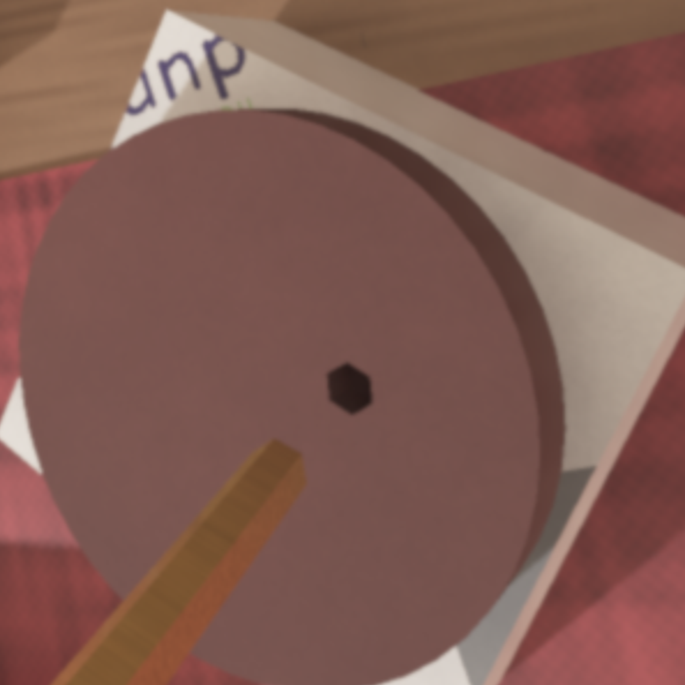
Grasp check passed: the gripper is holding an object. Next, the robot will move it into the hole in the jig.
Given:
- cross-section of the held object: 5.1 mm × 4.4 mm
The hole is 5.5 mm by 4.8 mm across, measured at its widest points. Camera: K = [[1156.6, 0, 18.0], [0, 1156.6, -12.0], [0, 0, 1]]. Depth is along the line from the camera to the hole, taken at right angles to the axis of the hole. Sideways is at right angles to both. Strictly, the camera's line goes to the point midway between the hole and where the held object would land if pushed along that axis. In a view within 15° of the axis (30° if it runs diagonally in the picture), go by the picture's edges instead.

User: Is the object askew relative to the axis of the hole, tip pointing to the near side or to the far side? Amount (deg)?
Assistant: 4° to the far side

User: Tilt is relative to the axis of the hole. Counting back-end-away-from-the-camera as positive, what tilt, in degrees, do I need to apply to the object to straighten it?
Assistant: 4 degrees

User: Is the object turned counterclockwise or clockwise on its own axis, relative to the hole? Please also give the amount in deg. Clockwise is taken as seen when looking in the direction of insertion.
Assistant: 3° counterclockwise

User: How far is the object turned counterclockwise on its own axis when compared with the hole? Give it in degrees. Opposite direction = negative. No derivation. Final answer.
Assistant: 3

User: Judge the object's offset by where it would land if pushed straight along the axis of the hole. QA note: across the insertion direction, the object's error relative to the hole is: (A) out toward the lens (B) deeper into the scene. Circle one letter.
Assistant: A

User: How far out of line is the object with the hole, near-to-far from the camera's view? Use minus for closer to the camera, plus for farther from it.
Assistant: -2.5 mm

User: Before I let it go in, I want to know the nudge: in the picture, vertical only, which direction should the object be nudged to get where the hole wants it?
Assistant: Up

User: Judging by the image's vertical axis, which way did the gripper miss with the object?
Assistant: Down

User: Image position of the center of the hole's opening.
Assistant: (349, 388)

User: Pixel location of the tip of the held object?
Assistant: (280, 466)

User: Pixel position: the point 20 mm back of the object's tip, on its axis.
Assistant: (201, 567)

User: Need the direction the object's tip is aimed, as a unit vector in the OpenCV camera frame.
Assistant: [0.48, 0.01, 0.88]

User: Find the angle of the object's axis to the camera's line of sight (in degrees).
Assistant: 26

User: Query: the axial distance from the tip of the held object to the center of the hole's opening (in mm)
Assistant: 25.7

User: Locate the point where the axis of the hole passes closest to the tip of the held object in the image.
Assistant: (241, 450)

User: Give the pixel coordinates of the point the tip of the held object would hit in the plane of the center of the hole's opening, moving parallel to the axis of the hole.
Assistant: (383, 400)

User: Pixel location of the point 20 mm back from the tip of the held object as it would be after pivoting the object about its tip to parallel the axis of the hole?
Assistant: (164, 540)

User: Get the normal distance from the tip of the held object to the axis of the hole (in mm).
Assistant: 3.7
